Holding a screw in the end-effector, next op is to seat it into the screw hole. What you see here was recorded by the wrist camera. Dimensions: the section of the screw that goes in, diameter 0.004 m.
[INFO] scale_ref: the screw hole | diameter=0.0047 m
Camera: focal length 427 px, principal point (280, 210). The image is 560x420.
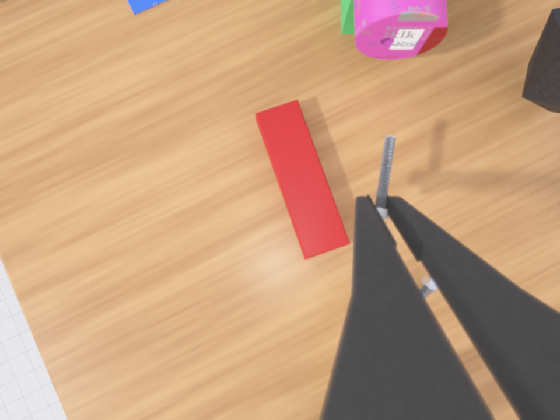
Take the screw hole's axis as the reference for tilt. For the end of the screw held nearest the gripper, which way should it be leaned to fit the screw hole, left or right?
right
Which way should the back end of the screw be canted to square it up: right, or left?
It should be canted right.
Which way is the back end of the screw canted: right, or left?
It's canted left.
